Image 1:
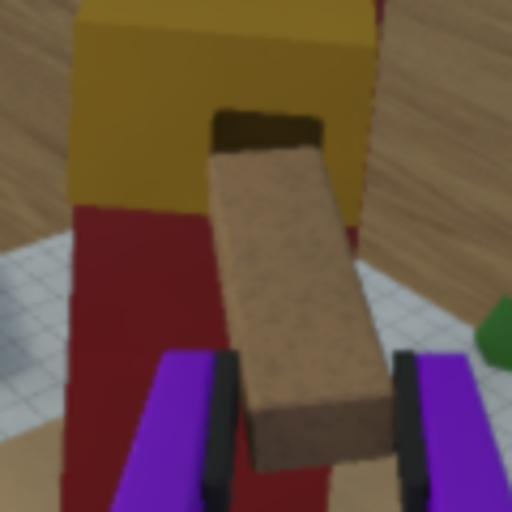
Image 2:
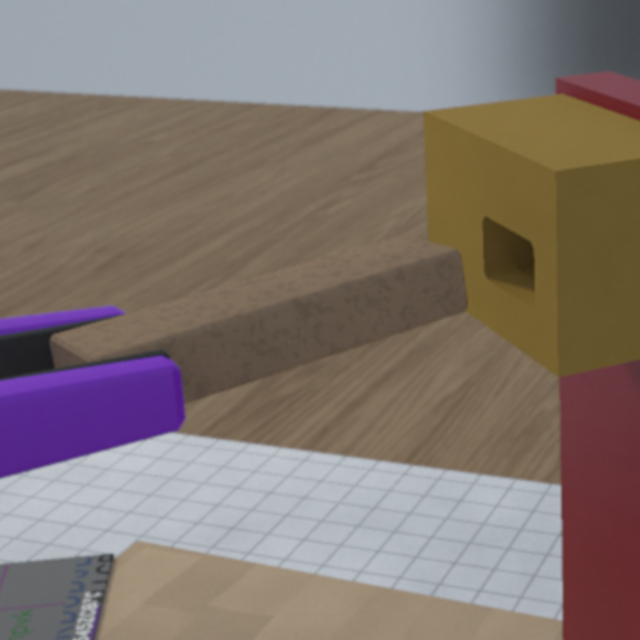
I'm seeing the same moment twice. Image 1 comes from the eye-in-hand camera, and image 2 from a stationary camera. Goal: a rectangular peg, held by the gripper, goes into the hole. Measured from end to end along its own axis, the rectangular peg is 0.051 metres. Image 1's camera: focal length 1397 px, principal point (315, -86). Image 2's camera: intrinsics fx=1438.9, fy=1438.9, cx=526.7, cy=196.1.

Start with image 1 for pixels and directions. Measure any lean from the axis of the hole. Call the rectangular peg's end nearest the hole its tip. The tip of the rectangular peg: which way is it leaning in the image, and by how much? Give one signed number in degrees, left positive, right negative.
9°

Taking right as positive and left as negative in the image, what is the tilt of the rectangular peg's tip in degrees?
-9°

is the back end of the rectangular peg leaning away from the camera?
yes

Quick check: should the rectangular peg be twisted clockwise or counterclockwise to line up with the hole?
clockwise

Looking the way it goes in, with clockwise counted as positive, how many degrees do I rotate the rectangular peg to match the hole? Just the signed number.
+5

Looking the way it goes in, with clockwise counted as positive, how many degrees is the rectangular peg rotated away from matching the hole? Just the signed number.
-5
